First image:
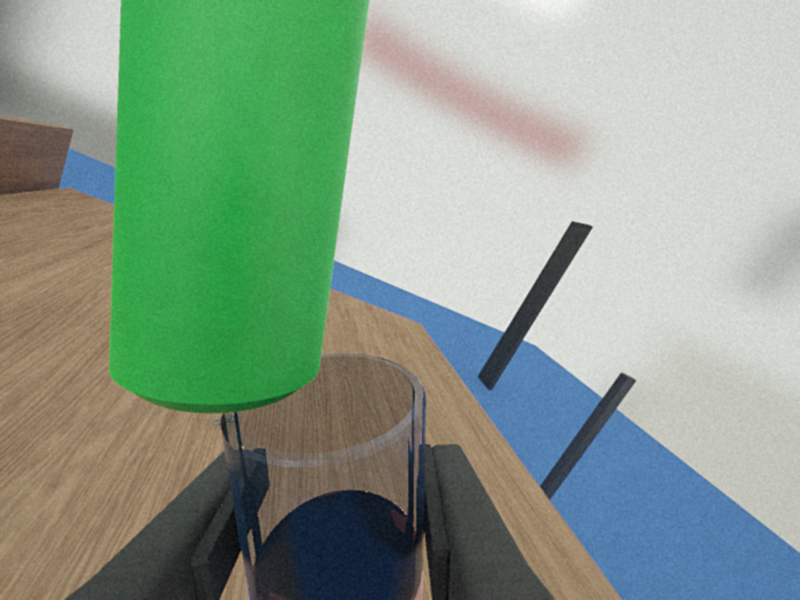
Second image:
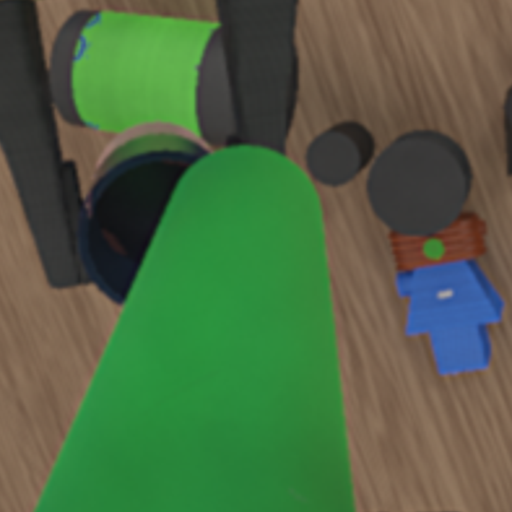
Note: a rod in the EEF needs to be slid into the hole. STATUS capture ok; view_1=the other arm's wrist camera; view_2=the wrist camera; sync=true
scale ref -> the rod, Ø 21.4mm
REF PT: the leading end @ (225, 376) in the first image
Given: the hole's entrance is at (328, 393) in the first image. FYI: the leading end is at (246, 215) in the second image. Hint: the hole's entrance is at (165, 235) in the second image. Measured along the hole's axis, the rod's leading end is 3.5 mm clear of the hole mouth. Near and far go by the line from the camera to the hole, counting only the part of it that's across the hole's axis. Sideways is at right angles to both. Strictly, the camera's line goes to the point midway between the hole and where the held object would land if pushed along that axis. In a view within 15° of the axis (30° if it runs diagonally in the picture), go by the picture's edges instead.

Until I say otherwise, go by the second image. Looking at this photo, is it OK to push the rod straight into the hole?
Not yet. Tilt the rod's rear end 9° right and 7° up in the image, pivoting on its leading end. Shift the rod 11 mm left and 3 mm down in the image. Then guide it straight in.
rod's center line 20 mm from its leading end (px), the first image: (241, 204)
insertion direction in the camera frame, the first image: [0.00, 0.96, 0.27]
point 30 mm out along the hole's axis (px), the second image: (172, 288)
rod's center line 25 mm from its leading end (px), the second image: (236, 281)
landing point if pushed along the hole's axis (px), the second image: (243, 211)
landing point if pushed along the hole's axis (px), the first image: (229, 401)
